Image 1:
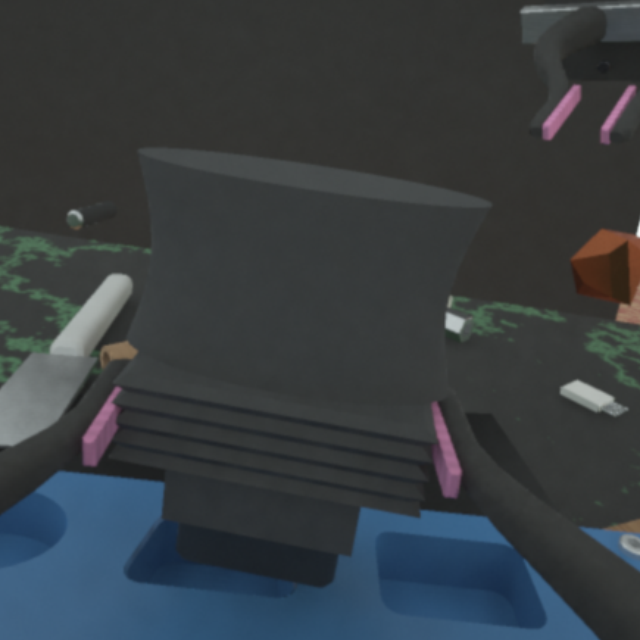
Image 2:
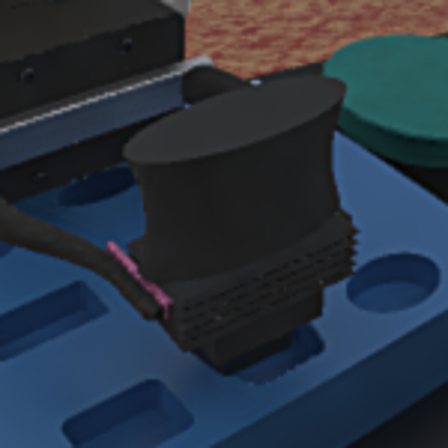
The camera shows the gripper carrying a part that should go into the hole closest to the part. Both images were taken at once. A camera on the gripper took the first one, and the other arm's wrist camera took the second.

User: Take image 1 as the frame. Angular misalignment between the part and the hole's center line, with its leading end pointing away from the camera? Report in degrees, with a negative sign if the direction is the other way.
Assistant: 1
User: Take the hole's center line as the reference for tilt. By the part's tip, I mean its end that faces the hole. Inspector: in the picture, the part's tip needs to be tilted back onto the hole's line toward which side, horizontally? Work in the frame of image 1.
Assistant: Right
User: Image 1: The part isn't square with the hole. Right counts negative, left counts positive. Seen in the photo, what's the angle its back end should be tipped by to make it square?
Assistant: 2°
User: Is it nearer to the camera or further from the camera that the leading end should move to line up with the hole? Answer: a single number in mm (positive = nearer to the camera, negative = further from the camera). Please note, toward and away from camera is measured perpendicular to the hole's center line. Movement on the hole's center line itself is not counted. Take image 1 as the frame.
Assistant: -2.5
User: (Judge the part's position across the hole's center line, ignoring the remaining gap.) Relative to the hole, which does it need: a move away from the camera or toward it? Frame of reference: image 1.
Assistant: away
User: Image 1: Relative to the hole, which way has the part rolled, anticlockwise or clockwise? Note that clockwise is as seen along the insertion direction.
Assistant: clockwise
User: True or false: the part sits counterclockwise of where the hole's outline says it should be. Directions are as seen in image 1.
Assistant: False.
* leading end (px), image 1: (259,542)
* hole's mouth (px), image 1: (216,550)
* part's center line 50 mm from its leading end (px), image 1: (293,306)
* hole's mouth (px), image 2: (273,347)
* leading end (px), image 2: (245,344)
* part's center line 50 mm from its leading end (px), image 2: (242,198)
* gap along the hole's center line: 4.7 mm
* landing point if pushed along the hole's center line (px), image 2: (244,356)
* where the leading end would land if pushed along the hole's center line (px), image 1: (257,562)
